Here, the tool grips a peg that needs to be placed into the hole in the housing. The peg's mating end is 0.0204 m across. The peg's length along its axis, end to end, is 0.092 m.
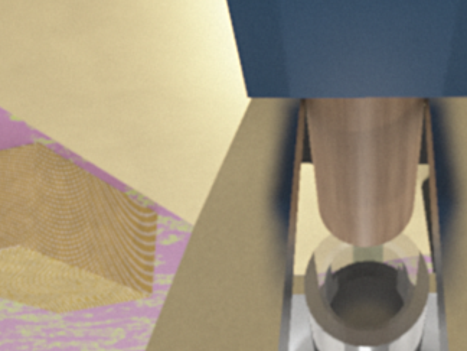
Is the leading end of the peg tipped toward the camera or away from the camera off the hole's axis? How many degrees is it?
toward, 1.2°
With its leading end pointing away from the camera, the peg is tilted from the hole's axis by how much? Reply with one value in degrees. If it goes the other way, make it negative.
-1.2
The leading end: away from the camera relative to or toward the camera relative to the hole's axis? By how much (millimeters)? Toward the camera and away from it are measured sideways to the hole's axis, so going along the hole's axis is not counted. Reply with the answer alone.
away, 4.6 mm
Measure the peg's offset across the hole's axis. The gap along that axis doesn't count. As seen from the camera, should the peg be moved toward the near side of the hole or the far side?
near
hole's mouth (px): (366, 280)
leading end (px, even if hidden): (366, 205)
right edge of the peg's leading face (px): (405, 204)
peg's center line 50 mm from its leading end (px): (364, 51)
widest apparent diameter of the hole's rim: 86 px
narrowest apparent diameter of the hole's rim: 84 px
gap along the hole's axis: 29.8 mm
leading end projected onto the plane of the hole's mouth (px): (367, 262)
